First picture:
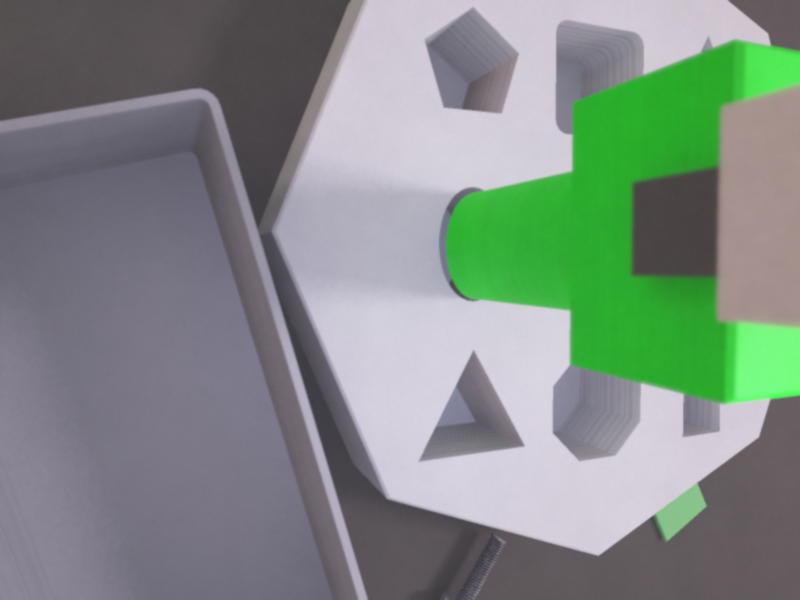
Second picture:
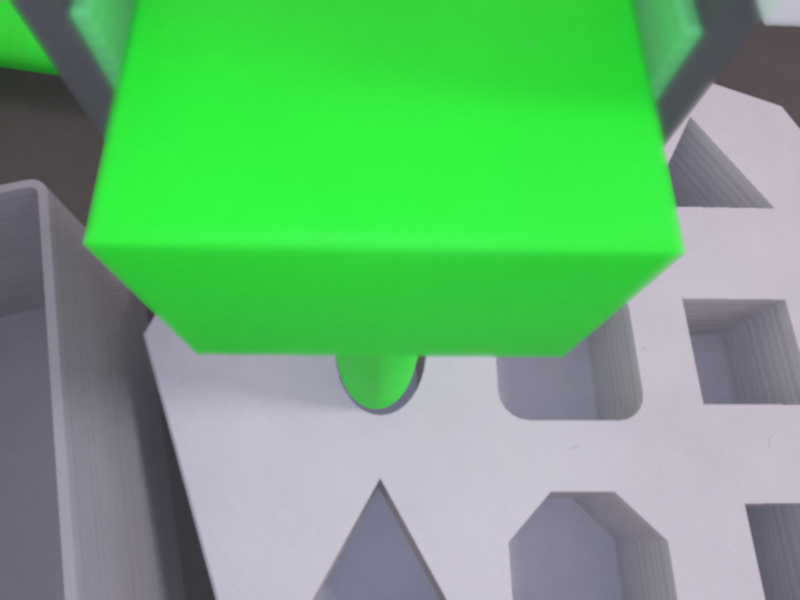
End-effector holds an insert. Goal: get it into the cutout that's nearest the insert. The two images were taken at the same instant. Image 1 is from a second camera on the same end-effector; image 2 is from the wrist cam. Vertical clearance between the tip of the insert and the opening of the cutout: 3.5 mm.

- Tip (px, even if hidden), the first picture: (474, 246)
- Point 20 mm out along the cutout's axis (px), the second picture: (382, 327)
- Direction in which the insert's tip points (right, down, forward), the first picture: [-0.37, -0.05, 0.93]
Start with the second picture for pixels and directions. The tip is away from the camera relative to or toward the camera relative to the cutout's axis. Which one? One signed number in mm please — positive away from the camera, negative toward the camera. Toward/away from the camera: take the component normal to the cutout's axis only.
-1.0
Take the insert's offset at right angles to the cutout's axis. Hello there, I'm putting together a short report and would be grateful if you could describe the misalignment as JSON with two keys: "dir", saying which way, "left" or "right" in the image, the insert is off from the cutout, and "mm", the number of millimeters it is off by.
{"dir": "left", "mm": 1.4}
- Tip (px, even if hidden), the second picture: (376, 346)
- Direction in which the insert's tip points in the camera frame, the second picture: [-0.04, 0.36, 0.93]
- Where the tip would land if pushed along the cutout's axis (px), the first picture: (470, 246)
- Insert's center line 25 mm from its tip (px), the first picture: (511, 244)
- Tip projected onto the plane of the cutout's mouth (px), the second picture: (376, 349)
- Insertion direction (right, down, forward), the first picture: [-0.37, -0.04, 0.93]
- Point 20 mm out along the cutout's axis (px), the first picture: (501, 242)
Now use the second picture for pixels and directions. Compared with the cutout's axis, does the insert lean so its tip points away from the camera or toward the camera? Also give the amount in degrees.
1° away
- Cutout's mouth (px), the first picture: (473, 244)
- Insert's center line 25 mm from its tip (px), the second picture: (377, 320)
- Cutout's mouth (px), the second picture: (380, 346)
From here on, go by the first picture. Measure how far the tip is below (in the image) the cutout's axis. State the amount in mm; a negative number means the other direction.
0.8
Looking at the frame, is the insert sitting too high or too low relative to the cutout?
Too low
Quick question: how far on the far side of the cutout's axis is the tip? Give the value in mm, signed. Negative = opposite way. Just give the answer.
-1.5
